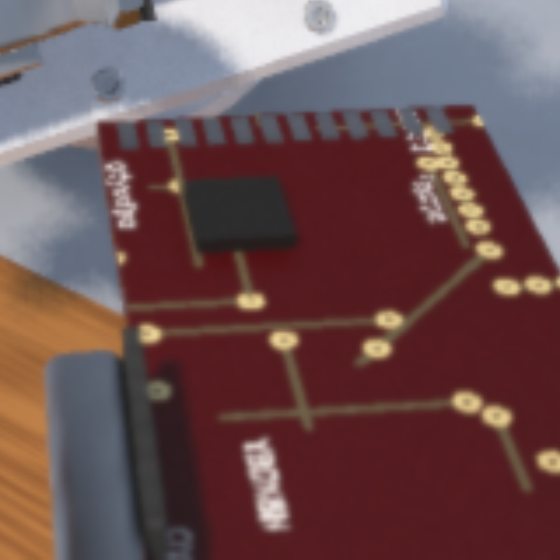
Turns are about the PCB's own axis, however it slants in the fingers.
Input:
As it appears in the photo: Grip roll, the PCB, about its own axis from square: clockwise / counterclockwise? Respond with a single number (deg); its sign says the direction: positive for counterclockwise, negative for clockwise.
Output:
-3

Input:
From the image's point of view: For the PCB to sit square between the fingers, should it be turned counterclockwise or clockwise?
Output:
counterclockwise

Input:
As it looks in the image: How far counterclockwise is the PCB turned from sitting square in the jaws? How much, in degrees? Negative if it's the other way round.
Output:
-3
